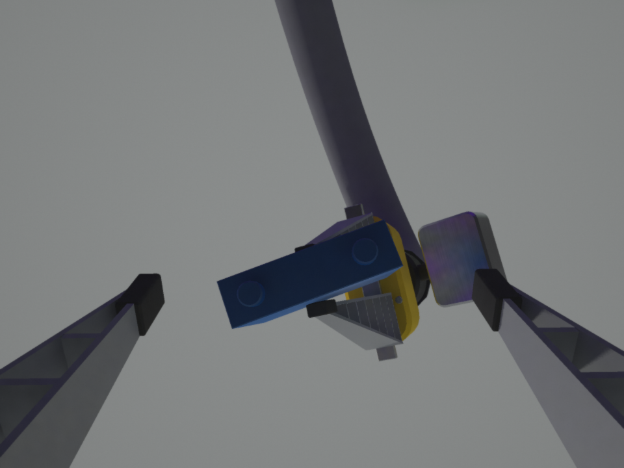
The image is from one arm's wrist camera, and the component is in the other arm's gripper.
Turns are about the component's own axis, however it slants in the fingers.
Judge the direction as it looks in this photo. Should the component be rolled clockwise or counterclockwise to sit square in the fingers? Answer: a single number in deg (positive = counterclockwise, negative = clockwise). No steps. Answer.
-8.2
